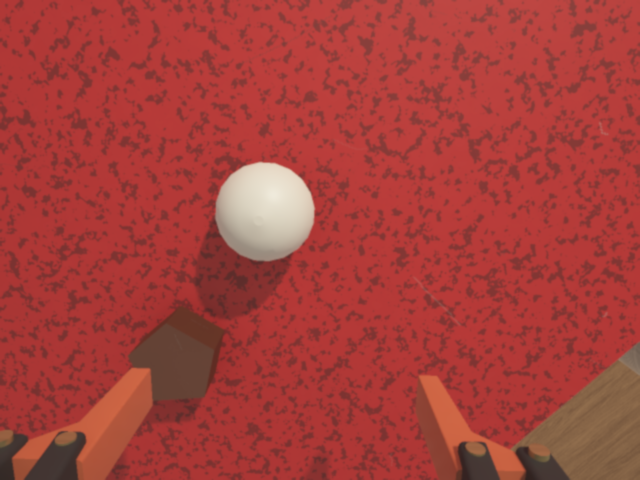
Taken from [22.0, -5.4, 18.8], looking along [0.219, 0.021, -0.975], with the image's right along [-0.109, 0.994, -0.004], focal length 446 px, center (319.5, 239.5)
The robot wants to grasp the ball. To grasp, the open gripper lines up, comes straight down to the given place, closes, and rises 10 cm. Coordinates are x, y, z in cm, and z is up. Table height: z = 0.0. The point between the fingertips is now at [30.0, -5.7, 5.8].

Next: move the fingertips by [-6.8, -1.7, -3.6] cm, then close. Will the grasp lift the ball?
No.

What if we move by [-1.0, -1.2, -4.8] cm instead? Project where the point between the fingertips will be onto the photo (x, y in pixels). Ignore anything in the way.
[267, 304]

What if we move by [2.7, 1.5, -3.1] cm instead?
[322, 413]

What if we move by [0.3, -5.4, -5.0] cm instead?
[169, 321]

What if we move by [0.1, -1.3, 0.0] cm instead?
[244, 388]
